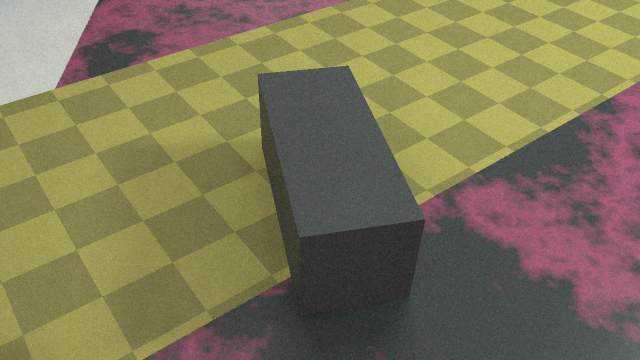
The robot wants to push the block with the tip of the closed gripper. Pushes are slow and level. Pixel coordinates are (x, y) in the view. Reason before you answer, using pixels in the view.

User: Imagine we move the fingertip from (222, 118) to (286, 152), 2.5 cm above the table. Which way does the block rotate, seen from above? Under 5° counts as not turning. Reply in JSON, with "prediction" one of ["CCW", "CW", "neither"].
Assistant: Center of mass: (326, 175)
The line of the push goes through the center of mass.
The fingertip meets that side 51° from head-on, so it slides along it, and the force ends up left of the center of mass.
That turns it clockwise.
Answer: {"prediction": "CW"}
